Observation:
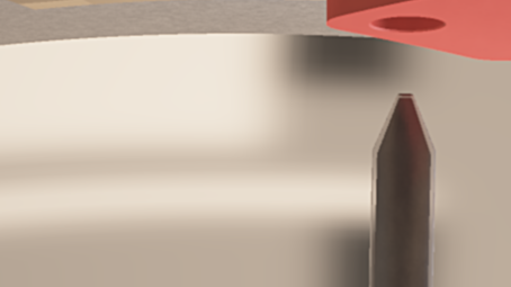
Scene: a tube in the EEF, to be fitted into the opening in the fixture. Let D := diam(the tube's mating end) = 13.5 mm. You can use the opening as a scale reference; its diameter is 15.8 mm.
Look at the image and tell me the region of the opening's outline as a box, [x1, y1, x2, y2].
[370, 16, 444, 32]
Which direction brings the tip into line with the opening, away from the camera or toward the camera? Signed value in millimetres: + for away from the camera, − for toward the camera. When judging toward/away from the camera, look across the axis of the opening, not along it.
0
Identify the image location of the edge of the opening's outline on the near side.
(407, 16)
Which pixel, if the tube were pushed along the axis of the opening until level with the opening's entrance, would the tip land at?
(405, 24)
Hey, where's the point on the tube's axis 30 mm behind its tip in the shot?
(402, 234)
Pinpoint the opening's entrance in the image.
(407, 24)
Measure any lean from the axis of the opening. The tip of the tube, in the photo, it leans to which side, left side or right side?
right
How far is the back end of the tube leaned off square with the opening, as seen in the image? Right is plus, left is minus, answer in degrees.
-2°
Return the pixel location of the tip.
(405, 94)
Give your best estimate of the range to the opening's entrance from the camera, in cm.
13.7 cm
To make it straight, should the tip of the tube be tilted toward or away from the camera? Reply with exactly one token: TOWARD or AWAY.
TOWARD
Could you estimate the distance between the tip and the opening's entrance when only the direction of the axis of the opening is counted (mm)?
15 mm
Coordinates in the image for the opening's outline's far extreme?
(407, 32)
